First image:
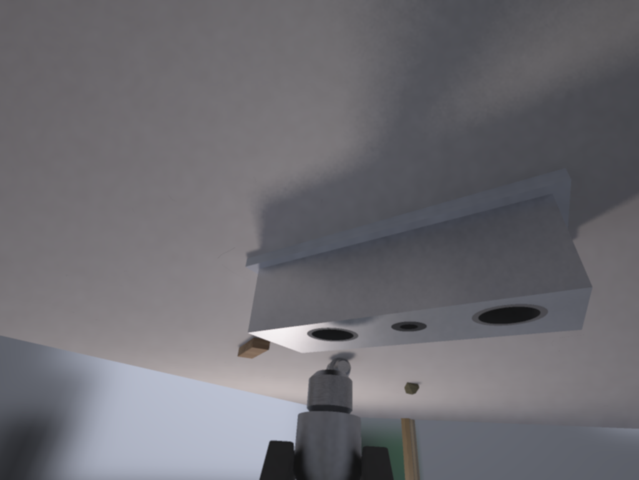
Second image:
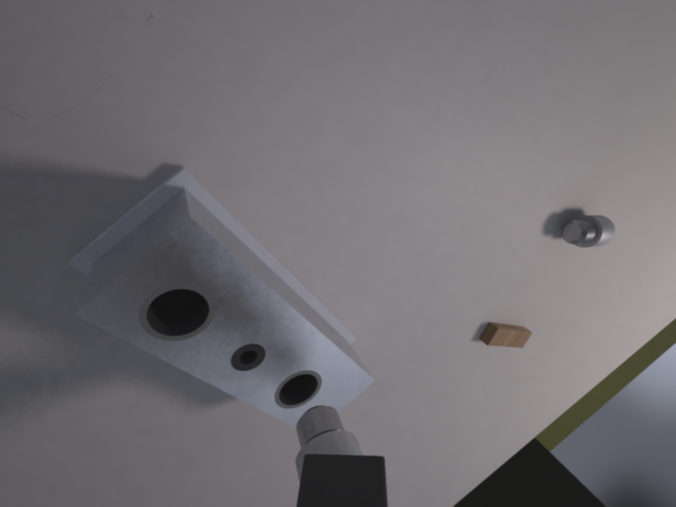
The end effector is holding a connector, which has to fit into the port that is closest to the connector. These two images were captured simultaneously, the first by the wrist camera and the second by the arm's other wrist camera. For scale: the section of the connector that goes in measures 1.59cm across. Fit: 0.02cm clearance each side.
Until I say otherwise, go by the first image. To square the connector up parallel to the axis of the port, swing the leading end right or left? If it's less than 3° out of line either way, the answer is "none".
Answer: none

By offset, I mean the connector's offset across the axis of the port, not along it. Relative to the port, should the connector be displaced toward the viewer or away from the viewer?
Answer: Toward the viewer

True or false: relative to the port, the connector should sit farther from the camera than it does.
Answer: False

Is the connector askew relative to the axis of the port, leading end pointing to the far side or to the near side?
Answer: far side

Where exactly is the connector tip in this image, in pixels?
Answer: (330, 373)

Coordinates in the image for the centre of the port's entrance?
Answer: (332, 335)

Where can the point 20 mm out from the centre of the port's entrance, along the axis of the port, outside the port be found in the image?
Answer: (330, 392)

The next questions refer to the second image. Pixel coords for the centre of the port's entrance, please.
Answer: (298, 389)

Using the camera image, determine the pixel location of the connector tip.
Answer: (315, 416)

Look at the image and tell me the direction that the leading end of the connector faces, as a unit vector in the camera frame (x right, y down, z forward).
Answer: [-0.33, -0.46, 0.83]

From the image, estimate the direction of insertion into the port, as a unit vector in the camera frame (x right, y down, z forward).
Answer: [-0.43, -0.43, 0.79]

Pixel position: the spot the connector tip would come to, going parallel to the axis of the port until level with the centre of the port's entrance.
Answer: (303, 388)

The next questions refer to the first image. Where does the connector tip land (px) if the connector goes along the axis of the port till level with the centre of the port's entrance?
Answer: (332, 336)
